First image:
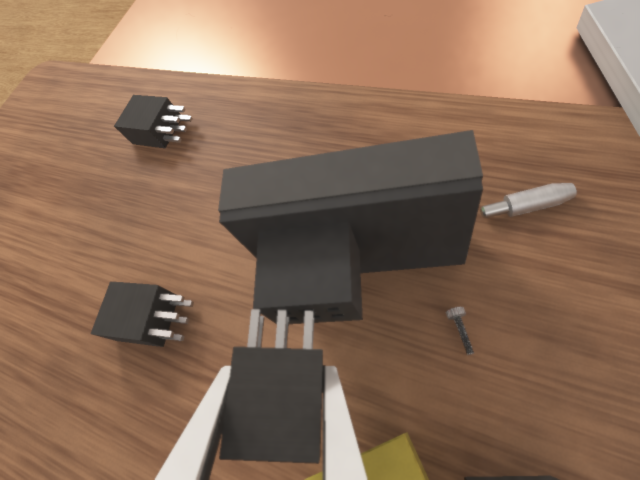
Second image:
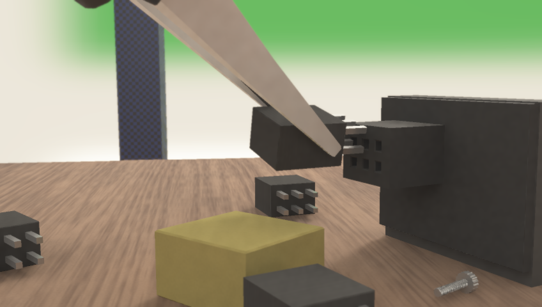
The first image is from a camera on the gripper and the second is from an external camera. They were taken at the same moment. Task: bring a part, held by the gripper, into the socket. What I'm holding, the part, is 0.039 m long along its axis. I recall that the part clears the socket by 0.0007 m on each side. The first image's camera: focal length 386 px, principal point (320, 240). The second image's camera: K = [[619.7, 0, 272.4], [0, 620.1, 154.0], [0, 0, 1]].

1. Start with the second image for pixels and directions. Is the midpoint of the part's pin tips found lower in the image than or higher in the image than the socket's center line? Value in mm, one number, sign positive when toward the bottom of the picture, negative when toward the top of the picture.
-9
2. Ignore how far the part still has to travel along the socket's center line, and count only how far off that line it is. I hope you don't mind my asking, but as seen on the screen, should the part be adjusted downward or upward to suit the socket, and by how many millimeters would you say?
Downward, 9 mm
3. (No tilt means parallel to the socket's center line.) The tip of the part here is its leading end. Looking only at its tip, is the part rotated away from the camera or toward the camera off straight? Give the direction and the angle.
Toward the camera, 2°
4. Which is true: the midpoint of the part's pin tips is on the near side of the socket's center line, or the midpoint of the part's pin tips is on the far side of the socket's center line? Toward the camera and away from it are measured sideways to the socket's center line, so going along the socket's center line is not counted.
far side
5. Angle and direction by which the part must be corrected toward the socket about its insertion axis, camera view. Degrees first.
13° counterclockwise
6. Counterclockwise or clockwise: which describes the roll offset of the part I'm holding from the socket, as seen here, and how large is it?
Clockwise, 13°.
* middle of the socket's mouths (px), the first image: (310, 314)
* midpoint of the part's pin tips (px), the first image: (283, 314)
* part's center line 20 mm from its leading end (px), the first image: (278, 383)
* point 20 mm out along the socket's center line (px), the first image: (310, 379)
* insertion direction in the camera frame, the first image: [0.00, -0.90, 0.43]
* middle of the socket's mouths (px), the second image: (365, 154)
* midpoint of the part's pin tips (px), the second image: (352, 133)
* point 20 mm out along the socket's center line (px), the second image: (321, 157)
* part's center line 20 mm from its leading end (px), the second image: (308, 135)
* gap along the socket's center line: 2 mm
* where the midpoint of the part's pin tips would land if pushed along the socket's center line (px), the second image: (356, 132)
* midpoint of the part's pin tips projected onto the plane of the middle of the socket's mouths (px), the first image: (284, 309)
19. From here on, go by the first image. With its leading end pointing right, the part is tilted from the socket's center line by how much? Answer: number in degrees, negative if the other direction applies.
2
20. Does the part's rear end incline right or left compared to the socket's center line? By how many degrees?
2° left
